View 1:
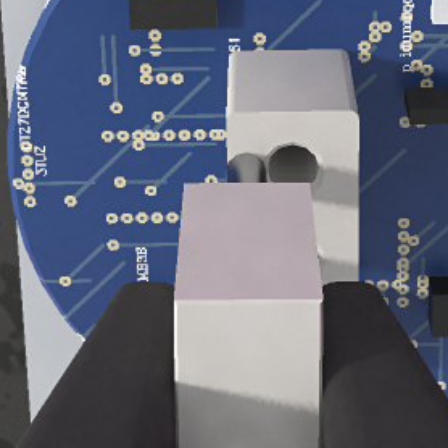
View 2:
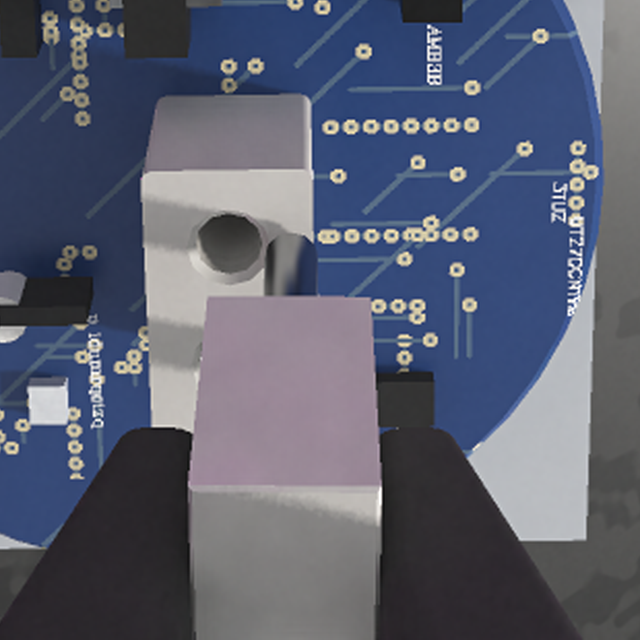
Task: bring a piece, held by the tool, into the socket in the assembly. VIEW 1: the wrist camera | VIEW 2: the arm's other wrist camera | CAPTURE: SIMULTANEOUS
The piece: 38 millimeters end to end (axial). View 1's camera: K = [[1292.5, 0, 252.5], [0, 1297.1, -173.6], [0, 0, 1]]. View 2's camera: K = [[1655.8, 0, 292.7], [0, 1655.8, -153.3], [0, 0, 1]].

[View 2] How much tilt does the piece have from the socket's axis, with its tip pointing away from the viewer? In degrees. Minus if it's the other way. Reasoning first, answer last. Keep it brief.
If it were straight, the piece would be seen about 31° from end-on
It's seen about 35° from end-on
Its rear end leans 35 - 31 = 4° away from the viewer, so its tip points toward the viewer
Answer: -4

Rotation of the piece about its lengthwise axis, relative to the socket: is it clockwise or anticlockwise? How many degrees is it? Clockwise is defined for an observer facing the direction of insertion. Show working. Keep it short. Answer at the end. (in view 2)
Across its tip, its midline runs from x=266, y=312 to x=316, y=312
Matched to the socket, that would run from x=266, y=313 to x=316, y=312
So it's rolled about 1° clockwise
Answer: Clockwise, 1°

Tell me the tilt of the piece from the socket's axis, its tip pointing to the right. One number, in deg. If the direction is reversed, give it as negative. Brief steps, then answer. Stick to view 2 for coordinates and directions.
Tip at x=291, y=312
30 mm back along its center line: x=286, y=551
If it were straight, that would be at x=291, y=528
The difference has a component of 3.4 px to the left
At about 13.55 px/mm, that's 3.4 / 13.55 = 0.3 mm
Its rear end leans asin(0.3 / 30) = 1° that way, so its tip points to the right
Answer: 1

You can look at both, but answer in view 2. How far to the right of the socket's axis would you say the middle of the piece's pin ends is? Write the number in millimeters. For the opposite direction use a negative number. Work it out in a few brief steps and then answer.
Tip at x=291, y=312, socket at x=230, y=307
Gap along the axis ≈ 0.7 mm
Pushed straight in, it lands at x=291, y=308
Its miss has a component of 61.1 px to the right
Scale that way ≈ 10.93 px/mm
Offset = 61.1 / 10.93 = 5.6 mm
Answer: 5.6
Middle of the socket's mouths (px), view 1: x=293, y=217
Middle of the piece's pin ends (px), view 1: x=246, y=219
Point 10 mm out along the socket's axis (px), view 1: x=296, y=267
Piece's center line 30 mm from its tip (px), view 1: x=248, y=374
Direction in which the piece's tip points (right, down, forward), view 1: [-0.01, -0.19, 0.98]
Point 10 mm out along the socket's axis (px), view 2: x=226, y=368
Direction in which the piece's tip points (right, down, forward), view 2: [0.01, -0.32, 0.95]
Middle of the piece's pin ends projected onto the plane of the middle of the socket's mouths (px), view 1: x=246, y=215

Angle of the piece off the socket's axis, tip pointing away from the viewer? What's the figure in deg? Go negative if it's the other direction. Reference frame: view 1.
4

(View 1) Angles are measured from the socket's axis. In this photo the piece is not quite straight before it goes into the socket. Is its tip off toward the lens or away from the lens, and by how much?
Away from the lens, 4°
